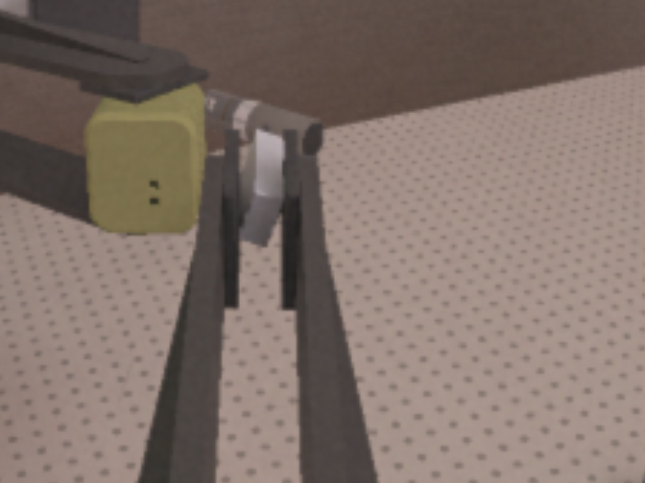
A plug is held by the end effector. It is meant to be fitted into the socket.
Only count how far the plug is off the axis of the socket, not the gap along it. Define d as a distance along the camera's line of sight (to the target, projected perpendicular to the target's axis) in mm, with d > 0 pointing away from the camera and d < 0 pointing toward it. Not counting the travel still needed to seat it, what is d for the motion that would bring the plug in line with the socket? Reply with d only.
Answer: 16
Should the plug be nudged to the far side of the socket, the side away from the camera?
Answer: Yes
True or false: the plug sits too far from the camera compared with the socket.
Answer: False
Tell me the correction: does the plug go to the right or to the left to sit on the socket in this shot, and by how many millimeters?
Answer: To the left, 18 millimeters
